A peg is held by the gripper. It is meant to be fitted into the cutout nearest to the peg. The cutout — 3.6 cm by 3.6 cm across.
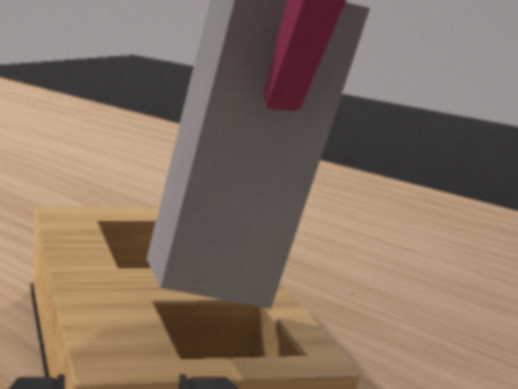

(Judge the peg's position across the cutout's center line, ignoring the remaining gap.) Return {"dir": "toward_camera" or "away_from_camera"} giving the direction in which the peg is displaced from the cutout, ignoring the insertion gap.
{"dir": "toward_camera"}
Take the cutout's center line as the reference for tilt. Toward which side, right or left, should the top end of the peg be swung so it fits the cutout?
left
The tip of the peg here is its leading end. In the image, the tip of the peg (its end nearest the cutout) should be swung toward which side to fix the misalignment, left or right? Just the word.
right
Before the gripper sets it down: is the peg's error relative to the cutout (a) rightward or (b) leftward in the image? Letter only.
b
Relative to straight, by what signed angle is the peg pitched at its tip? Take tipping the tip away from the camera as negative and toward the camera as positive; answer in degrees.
+10°
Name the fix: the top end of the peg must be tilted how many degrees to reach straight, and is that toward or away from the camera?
10 degrees toward the camera
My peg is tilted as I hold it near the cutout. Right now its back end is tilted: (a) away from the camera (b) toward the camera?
a
